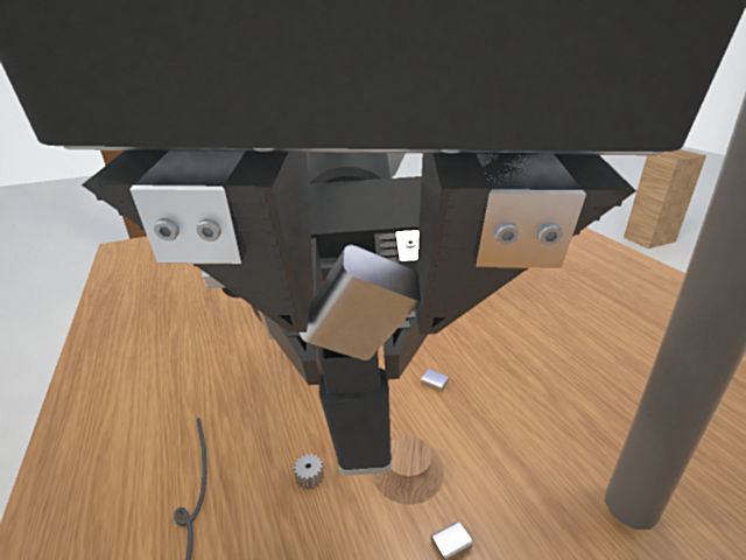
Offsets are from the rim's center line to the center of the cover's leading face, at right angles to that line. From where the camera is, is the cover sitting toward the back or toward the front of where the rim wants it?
front
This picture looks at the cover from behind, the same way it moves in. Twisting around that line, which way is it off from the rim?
Clockwise.
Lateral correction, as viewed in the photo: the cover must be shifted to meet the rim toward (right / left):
Right
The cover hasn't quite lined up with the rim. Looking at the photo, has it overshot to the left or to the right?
It has overshot to the left.
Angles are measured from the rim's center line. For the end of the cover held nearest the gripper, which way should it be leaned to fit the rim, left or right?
left
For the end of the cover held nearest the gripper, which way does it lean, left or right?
right
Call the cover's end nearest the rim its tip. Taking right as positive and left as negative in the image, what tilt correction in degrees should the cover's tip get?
31°
